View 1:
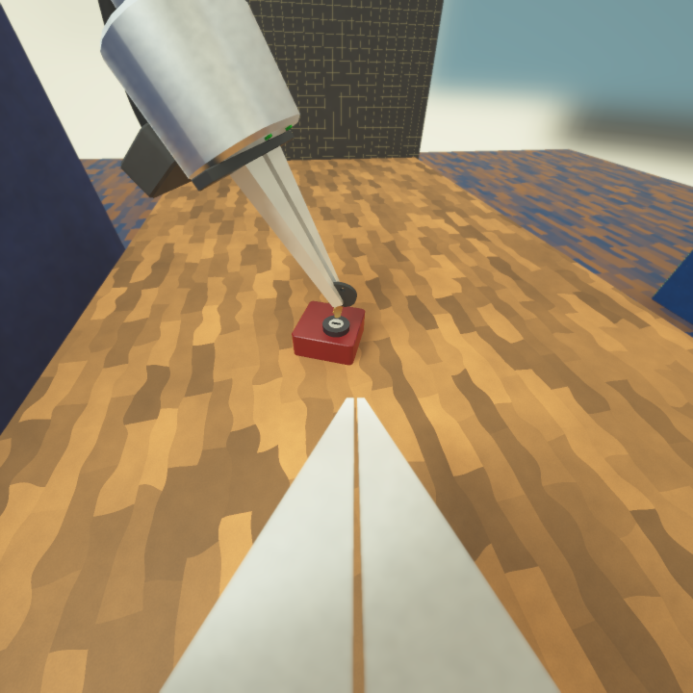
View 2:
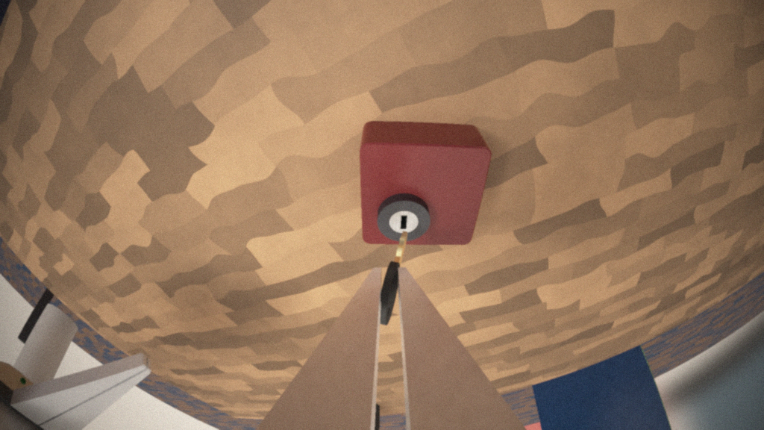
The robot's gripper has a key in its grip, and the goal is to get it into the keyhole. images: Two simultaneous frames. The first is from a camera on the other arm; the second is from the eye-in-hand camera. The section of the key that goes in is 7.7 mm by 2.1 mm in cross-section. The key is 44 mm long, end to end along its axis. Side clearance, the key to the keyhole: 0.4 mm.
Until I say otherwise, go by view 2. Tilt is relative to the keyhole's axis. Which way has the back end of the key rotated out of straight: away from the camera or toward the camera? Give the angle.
Away from the camera, 11.5°
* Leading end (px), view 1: (335, 316)
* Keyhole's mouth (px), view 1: (336, 323)
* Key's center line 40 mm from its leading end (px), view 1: (343, 287)
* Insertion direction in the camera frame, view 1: [-0.02, 0.72, 0.69]
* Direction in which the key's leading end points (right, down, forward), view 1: [-0.18, 0.50, 0.85]
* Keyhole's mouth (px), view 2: (403, 222)
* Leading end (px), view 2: (405, 232)
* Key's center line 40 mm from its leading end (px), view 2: (384, 312)
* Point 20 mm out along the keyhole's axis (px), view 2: (405, 252)
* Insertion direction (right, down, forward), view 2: [0.01, -0.63, 0.78]
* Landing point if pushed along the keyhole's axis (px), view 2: (404, 221)
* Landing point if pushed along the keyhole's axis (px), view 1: (335, 323)

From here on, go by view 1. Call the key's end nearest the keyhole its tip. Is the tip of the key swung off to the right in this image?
No.

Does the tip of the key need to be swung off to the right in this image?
Yes.

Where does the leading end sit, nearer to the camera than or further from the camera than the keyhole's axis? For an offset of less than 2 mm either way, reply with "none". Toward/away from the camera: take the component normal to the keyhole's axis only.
none
